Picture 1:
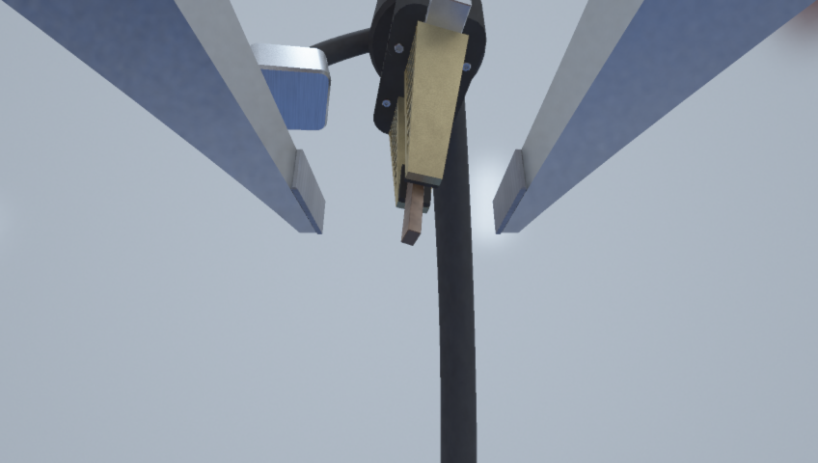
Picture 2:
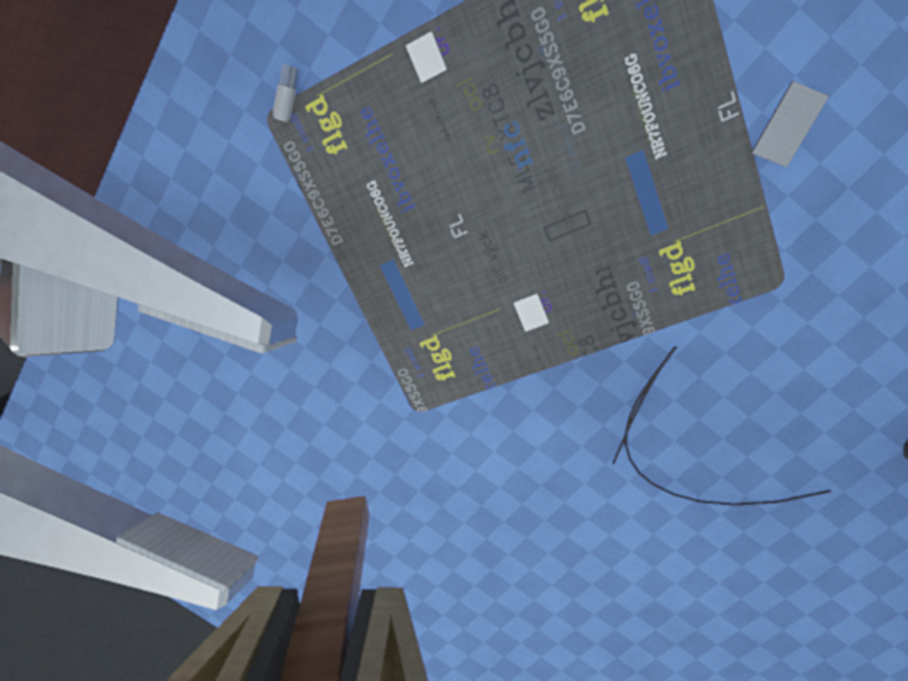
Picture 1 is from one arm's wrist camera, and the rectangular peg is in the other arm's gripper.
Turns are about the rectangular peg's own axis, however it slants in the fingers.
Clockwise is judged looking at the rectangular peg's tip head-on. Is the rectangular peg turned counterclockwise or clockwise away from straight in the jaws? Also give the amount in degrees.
7.4° clockwise
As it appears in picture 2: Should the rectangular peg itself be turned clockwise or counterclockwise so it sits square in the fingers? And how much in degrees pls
7.4° clockwise
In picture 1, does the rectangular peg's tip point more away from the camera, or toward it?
Toward
